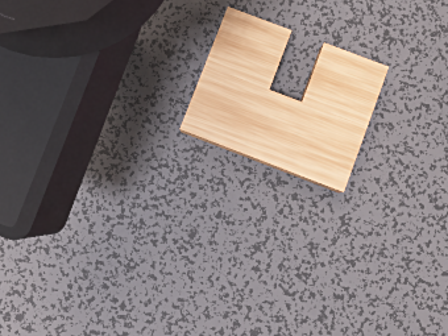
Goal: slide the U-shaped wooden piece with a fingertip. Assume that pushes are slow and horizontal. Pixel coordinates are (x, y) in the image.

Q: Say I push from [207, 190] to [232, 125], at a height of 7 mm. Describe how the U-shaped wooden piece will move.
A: It slides, and turns clockwise by about 15° (seen from above).

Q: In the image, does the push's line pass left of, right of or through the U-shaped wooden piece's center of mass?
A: Left of it

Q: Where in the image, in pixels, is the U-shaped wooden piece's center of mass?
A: [282, 103]

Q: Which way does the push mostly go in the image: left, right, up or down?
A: up
